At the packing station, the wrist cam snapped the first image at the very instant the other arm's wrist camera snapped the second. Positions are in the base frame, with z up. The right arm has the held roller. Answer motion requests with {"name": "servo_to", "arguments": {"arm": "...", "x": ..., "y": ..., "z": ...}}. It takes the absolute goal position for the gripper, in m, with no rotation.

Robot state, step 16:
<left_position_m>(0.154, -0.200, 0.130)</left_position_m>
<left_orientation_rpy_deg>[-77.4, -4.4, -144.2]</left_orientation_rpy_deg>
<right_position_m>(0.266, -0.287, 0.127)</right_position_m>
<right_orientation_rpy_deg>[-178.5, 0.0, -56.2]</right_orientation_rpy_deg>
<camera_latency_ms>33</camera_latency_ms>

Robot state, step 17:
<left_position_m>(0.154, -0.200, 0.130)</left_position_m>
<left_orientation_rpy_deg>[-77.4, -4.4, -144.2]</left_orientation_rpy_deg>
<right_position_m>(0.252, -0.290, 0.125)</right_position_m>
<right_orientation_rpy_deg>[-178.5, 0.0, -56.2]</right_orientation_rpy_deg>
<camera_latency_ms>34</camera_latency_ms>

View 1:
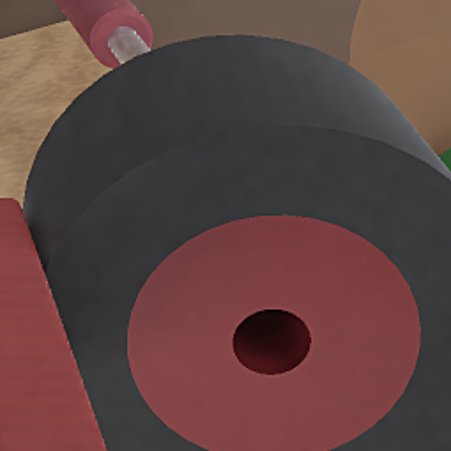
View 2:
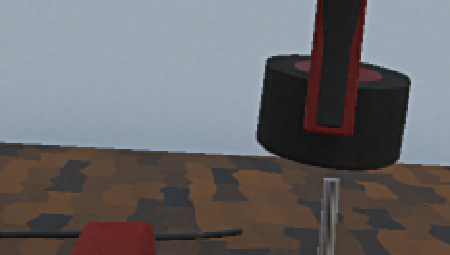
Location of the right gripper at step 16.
(0.266, -0.287, 0.127)

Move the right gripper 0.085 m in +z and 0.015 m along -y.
{"name": "servo_to", "arguments": {"arm": "right", "x": 0.252, "y": -0.305, "z": 0.210}}
